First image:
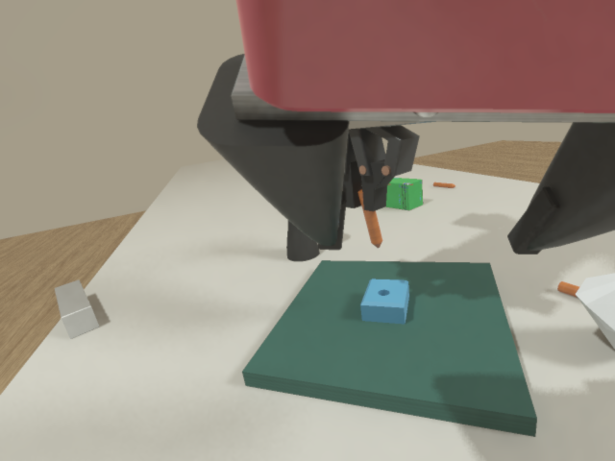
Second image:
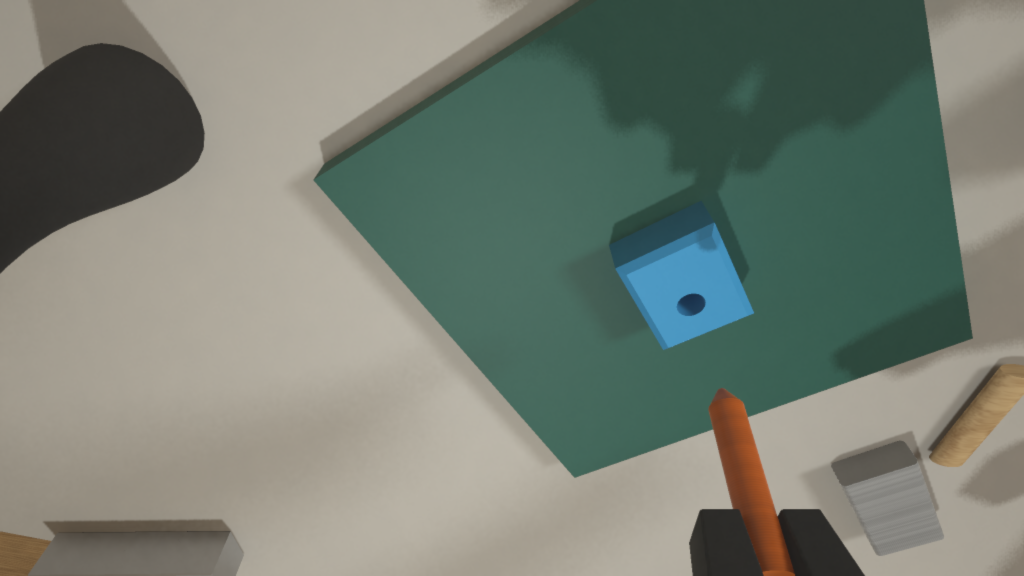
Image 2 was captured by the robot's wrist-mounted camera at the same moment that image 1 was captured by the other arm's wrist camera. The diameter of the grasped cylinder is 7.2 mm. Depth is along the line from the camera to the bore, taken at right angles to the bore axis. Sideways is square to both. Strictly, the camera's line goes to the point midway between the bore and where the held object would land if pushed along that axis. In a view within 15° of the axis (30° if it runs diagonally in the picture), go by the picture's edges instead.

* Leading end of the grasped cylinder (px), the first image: (378, 247)
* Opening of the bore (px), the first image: (383, 292)
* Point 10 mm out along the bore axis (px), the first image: (382, 278)
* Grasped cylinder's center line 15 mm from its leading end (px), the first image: (373, 225)
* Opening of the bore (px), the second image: (691, 304)
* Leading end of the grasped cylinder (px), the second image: (721, 390)
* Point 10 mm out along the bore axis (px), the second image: (701, 329)
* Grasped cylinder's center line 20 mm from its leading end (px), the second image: (745, 478)
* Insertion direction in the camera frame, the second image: [0.00, -0.59, 0.81]
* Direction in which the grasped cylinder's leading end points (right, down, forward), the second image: [0.04, -0.71, 0.70]
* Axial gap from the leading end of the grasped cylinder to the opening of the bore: 31 mm
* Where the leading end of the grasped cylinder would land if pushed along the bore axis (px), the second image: (685, 303)
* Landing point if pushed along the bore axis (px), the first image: (382, 291)
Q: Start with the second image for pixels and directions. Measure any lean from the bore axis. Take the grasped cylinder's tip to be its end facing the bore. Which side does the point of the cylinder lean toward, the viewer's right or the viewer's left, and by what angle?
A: The viewer's right, 6°
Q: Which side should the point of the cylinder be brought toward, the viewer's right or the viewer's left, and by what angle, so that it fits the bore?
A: The viewer's left, 6°
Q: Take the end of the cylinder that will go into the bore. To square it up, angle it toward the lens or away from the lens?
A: Away from the lens
